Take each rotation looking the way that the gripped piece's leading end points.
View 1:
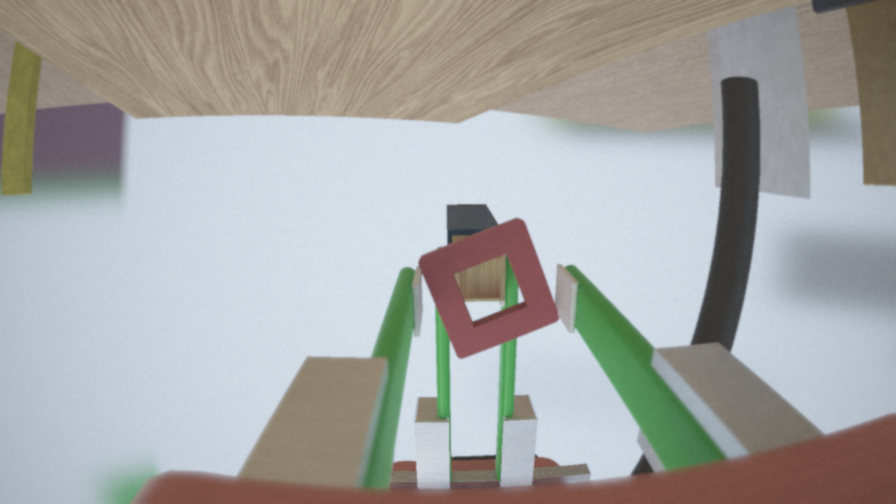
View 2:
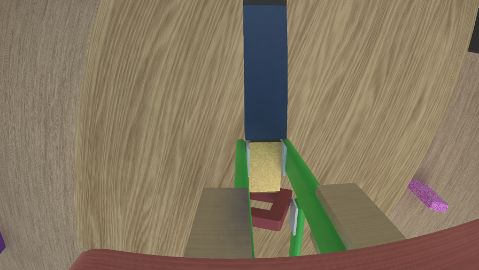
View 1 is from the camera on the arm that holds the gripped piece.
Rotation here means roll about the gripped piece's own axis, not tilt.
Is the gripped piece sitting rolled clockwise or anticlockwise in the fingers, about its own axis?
anticlockwise
